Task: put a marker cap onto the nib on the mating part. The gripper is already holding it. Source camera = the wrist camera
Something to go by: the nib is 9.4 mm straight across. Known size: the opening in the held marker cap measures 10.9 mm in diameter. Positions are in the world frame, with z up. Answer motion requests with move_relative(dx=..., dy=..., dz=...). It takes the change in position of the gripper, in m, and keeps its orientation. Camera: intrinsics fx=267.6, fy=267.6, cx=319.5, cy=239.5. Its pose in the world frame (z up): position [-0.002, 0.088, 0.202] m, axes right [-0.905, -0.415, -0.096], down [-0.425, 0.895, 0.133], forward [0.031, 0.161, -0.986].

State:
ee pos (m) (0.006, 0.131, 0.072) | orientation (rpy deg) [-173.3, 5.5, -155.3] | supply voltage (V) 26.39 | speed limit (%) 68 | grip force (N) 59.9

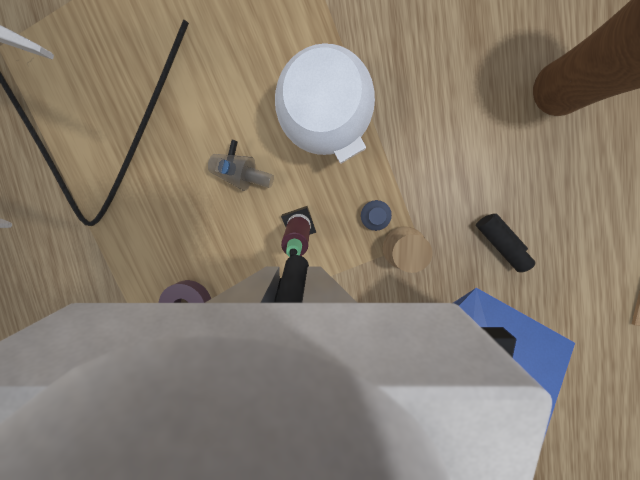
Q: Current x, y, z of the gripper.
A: (0.006, 0.131, 0.072)

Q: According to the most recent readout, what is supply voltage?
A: 26.39 V

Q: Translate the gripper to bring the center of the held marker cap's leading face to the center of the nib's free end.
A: move_relative(dx=0.005, dy=-0.001, dz=-0.010)
